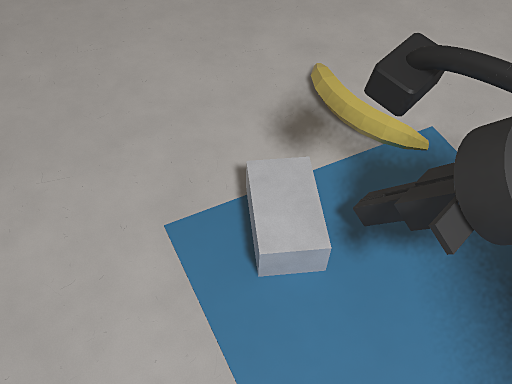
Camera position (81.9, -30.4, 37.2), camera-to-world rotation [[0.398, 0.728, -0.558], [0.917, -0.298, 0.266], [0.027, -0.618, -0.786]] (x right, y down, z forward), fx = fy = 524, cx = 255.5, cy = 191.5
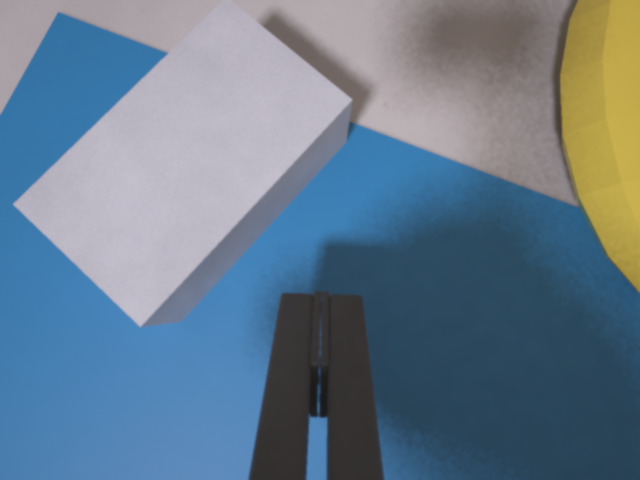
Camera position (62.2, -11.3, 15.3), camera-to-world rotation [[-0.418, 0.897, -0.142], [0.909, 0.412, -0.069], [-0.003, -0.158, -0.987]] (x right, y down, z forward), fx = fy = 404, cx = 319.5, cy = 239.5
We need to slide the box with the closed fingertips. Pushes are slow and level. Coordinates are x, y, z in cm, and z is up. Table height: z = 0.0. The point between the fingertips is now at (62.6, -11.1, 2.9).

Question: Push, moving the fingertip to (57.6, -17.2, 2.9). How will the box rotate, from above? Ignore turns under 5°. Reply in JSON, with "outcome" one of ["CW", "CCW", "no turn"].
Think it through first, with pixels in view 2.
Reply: The push goes from (321, 316) to (218, 100).
In view 2, it goes mostly up.
The center of mass is at (202, 169). Projected to the push's height, it's at (191, 156).
The push's line passes right of the center of mass.
Pushing up, right of the center of mass, turns it counterclockwise.
Answer: {"outcome": "CCW"}
